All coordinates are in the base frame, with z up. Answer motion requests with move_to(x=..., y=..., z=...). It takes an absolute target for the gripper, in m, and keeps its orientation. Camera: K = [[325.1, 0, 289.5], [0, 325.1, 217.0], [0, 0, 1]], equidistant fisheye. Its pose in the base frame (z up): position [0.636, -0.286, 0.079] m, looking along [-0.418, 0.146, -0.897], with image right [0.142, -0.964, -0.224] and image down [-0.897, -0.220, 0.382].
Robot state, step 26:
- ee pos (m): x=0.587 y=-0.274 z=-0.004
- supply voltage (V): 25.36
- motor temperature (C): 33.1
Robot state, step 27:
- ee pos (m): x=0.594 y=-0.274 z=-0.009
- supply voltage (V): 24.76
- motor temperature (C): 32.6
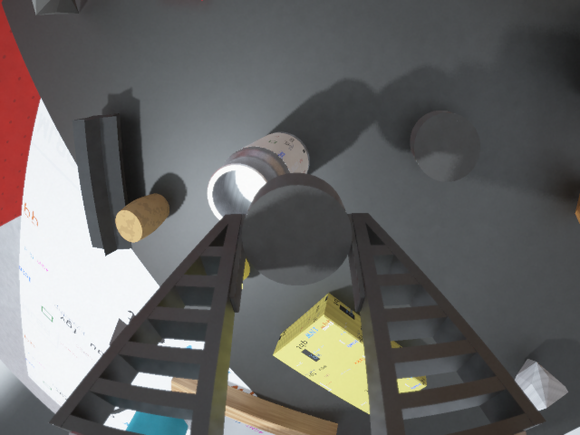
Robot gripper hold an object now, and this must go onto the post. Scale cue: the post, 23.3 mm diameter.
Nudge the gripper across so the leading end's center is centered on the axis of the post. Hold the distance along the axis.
move_to(x=0.595, y=-0.254, z=-0.009)
